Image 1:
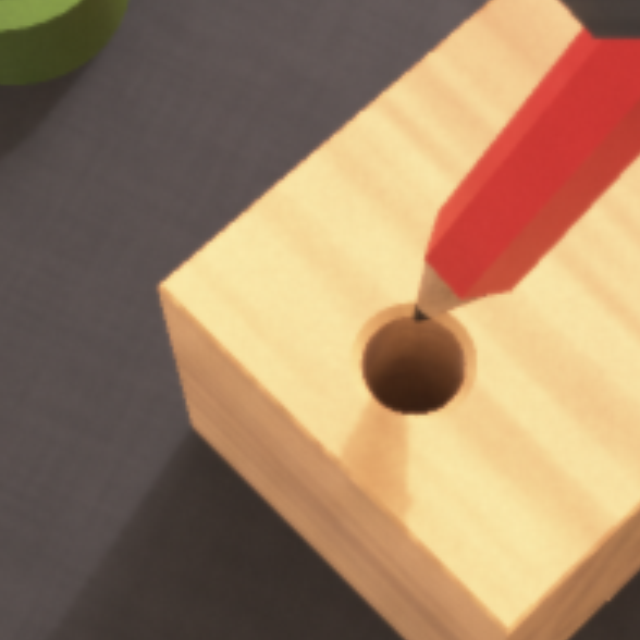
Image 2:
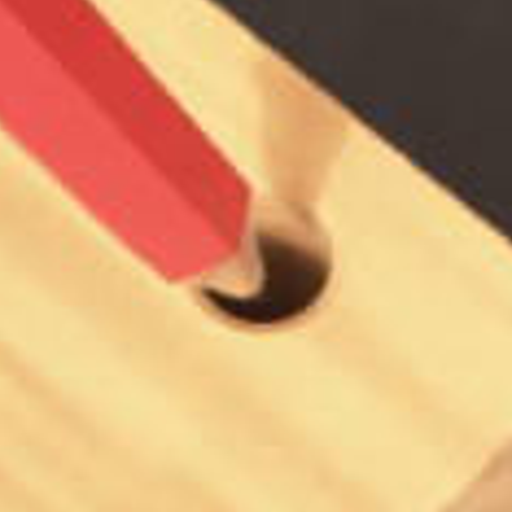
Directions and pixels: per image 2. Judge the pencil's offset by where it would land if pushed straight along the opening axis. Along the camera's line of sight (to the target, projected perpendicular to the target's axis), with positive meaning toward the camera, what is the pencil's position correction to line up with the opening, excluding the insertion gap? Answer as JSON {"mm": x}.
{"mm": -3.9}
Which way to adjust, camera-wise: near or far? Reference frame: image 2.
Far.
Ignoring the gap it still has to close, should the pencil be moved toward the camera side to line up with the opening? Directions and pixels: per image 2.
No
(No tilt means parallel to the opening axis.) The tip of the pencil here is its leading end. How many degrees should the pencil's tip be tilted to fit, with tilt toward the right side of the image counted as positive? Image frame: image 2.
-14.0°
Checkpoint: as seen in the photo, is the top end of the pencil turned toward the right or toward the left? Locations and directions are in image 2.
left
